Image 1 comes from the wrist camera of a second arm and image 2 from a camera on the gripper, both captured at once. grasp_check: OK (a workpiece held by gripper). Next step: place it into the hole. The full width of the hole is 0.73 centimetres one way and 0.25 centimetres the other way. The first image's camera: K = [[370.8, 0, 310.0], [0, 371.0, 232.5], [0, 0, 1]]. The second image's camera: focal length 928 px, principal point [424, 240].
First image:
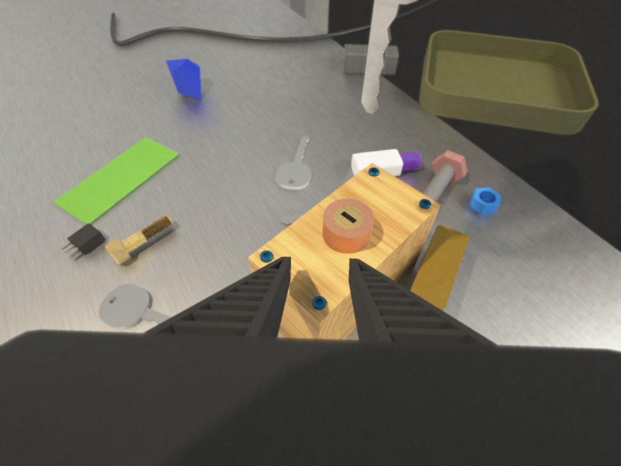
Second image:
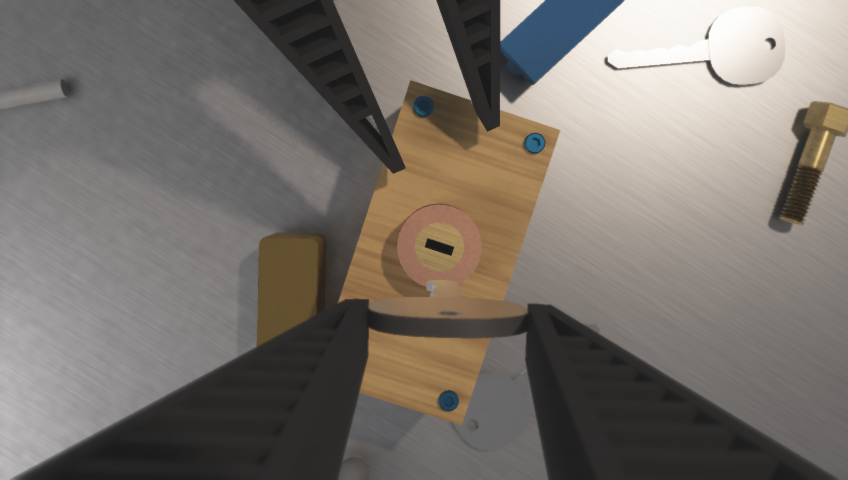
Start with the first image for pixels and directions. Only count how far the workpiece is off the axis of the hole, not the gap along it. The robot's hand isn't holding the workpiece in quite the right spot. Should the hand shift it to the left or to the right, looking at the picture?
It should shift it to the left.
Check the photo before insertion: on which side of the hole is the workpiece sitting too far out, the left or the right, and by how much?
The right, 2.4 mm
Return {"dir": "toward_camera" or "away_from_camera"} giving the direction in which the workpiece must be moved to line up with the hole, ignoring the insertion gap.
{"dir": "toward_camera"}
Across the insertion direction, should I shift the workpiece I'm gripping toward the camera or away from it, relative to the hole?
I should shift it toward the camera.
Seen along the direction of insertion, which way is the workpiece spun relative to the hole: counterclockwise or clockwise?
It's spun counterclockwise.
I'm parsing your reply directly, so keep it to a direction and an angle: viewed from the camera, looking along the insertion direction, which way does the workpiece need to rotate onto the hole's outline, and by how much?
clockwise 16.9°
